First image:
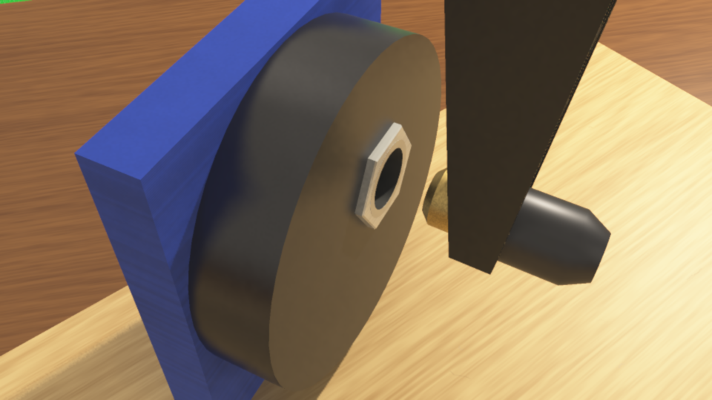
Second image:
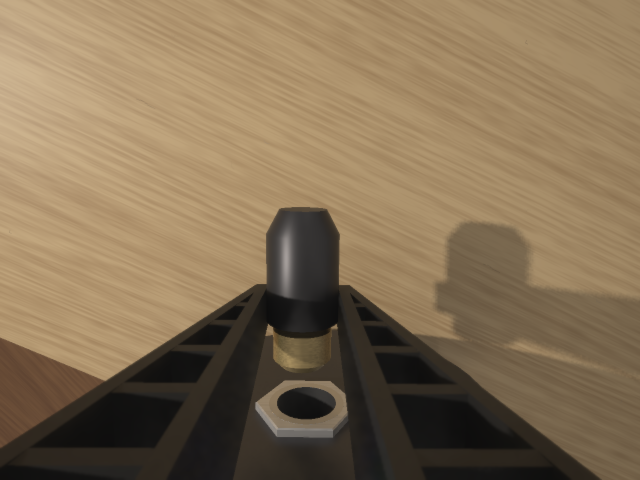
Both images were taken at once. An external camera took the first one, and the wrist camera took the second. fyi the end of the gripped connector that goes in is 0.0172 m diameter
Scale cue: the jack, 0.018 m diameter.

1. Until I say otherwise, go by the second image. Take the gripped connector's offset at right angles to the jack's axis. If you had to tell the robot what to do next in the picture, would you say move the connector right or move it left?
I'd say move it right.
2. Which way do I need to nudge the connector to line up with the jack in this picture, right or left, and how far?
Right, 1 mm
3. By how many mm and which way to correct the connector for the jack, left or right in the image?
1 mm right
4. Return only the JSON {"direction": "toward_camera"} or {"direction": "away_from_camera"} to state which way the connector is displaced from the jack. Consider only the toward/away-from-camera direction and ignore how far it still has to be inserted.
{"direction": "away_from_camera"}
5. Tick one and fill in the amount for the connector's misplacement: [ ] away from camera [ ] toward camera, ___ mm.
Away from camera, 1 mm
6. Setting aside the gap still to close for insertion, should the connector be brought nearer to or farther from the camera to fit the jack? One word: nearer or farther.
nearer
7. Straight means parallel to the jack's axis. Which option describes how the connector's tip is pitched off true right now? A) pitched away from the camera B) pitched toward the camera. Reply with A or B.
B
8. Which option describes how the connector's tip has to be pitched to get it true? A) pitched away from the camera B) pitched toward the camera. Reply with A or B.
A
